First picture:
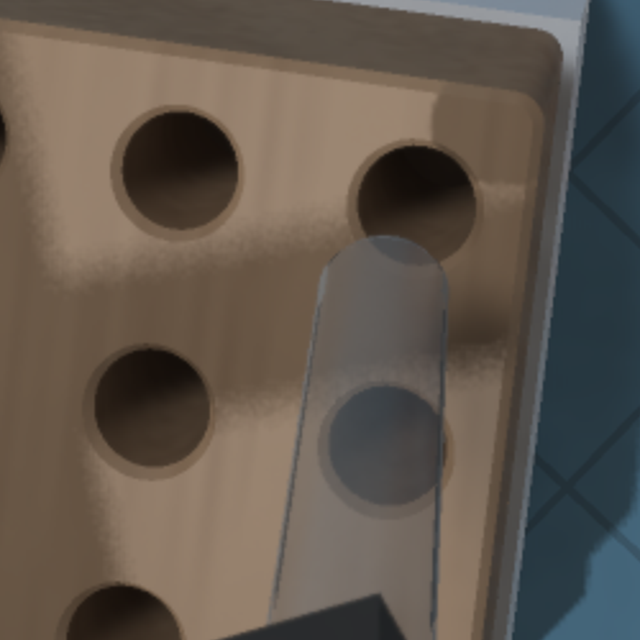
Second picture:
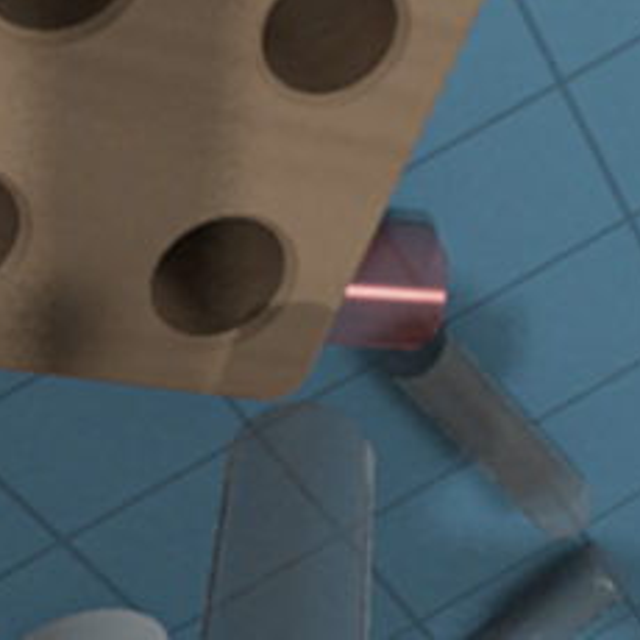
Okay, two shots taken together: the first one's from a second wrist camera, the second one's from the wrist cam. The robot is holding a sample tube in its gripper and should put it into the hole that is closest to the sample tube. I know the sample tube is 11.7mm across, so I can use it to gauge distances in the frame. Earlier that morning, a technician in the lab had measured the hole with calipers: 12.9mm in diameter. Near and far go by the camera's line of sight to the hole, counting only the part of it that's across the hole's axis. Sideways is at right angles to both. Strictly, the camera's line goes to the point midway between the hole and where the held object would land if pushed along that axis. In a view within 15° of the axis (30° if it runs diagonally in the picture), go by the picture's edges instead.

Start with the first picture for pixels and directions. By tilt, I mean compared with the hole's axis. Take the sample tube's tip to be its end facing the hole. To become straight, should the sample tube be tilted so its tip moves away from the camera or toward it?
It should be tilted so its tip moves away from the camera.
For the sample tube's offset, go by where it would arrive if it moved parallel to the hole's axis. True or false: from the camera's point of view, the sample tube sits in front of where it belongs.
True
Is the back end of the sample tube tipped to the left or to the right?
right
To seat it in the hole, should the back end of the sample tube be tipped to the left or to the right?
left
